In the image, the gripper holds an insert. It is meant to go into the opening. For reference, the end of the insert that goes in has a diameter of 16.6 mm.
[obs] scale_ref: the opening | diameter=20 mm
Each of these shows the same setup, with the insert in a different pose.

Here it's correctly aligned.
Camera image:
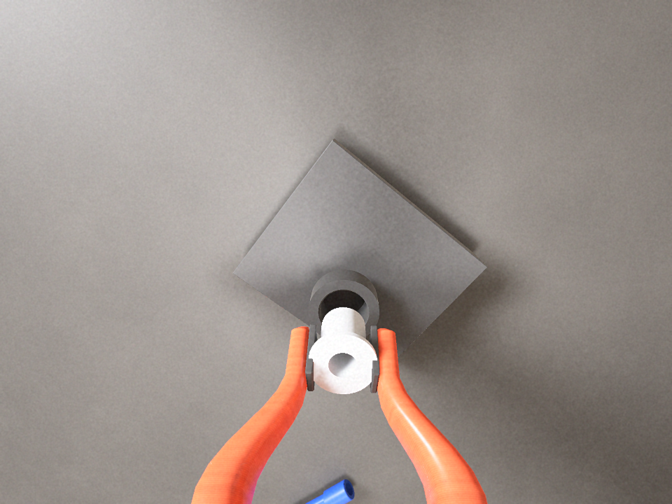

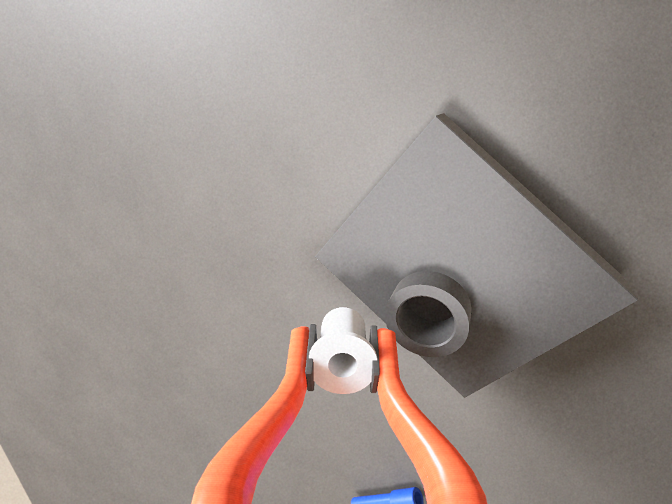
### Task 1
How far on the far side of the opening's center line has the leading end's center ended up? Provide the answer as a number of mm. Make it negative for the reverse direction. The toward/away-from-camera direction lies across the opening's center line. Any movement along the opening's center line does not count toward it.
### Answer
17

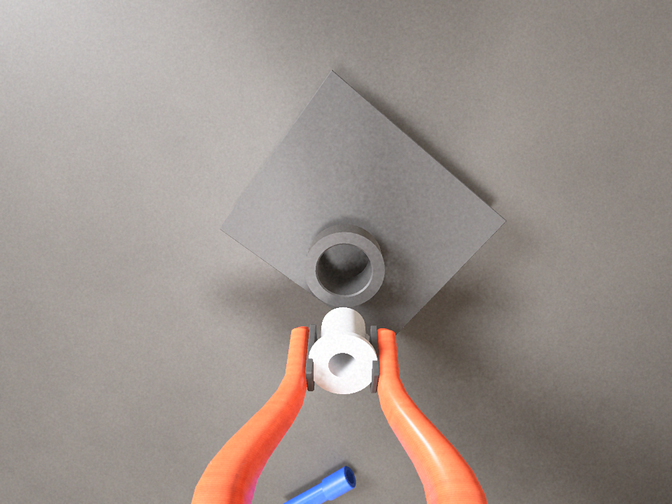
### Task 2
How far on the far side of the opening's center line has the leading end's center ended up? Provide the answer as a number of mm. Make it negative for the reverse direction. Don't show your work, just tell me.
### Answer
23
